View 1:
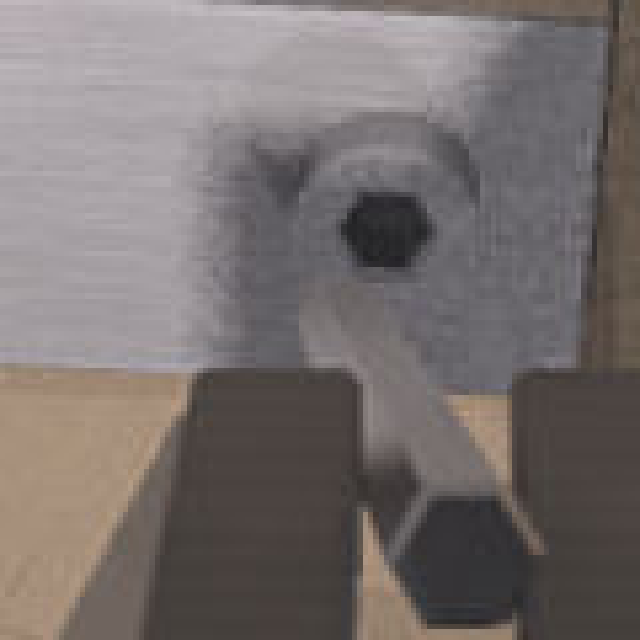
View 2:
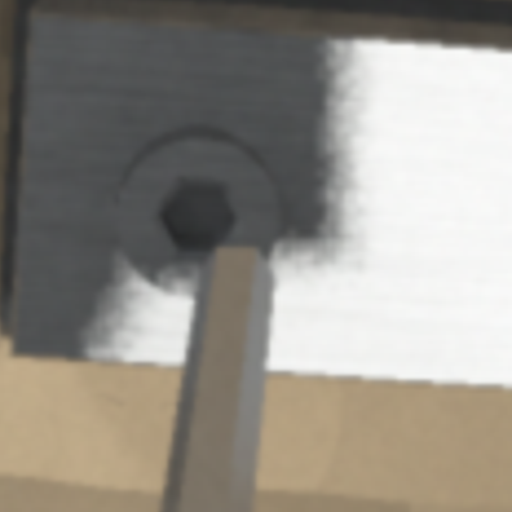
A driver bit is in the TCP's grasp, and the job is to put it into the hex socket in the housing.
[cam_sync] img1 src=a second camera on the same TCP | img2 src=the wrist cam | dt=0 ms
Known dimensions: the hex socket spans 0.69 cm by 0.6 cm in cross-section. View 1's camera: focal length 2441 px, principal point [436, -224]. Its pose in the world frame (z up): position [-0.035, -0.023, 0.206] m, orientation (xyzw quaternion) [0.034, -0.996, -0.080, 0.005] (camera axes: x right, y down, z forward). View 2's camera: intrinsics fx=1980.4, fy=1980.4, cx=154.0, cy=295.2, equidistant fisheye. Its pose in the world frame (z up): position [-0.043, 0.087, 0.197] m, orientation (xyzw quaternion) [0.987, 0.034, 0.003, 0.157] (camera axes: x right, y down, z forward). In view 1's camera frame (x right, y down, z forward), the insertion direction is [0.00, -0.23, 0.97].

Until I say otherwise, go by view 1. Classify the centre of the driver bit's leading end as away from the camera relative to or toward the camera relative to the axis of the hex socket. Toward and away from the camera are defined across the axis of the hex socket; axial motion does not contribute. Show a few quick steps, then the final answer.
Leading end at [340, 318], hex socket at [384, 235]
Gap along the axis ≈ 16.1 mm
Pushed straight in, it lands at [348, 221]
Its miss has a component of 11.0 px toward the camera
Scale that way ≈ 12.41 px/mm
Offset = 11.0 / 12.41 = 0.9 mm
So: Toward
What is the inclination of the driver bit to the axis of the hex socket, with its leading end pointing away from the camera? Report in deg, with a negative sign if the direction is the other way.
20
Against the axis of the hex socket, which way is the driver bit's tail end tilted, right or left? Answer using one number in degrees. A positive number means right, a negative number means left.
5
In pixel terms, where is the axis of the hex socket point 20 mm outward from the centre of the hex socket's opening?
[378, 359]
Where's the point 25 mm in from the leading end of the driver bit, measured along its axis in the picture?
[367, 370]
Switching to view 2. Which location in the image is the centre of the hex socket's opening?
[198, 219]
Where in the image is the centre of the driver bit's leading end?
[237, 273]
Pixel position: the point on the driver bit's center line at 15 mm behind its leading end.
[223, 381]
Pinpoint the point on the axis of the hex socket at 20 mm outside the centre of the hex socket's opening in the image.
[204, 271]
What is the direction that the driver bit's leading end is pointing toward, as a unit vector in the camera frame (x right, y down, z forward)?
[0.10, -0.54, 0.84]
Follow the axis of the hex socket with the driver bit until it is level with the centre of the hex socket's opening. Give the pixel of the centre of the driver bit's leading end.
[229, 232]
